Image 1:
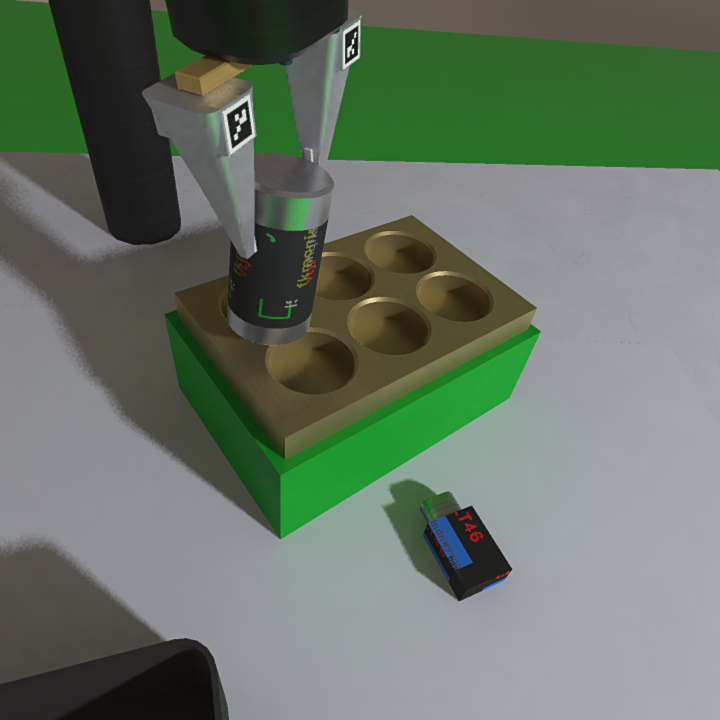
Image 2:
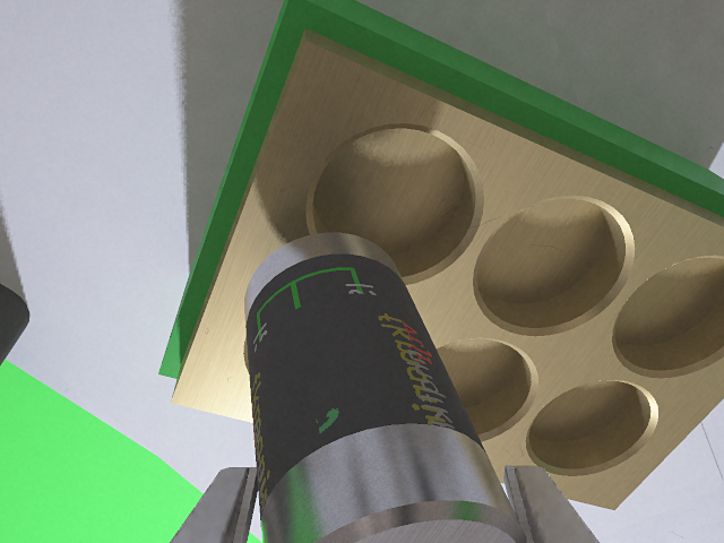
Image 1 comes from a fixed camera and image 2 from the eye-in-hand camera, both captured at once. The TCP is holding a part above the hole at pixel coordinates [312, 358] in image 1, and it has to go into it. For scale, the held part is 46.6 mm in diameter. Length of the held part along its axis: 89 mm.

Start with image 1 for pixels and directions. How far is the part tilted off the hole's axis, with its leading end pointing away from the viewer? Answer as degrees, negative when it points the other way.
-5
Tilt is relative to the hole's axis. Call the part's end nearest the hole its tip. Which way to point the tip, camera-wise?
Away from the camera.
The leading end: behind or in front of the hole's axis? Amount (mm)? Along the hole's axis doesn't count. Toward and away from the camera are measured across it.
behind, 17.8 mm
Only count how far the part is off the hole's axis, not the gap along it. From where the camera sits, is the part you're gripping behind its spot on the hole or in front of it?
Behind
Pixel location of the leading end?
(268, 321)
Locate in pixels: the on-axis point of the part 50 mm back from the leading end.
(277, 244)
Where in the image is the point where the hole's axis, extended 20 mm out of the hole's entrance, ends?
(313, 333)
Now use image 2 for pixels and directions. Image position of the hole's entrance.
(322, 353)
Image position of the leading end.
(324, 297)
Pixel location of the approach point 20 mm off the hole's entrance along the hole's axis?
(324, 394)
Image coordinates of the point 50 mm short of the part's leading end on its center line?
(359, 426)
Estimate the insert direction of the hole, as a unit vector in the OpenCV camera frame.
[-0.09, -0.52, 0.85]
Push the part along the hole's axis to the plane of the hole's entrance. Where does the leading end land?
(322, 276)
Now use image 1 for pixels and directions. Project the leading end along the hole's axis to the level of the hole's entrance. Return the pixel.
(268, 336)
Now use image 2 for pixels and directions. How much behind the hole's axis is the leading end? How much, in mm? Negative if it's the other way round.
-30.8
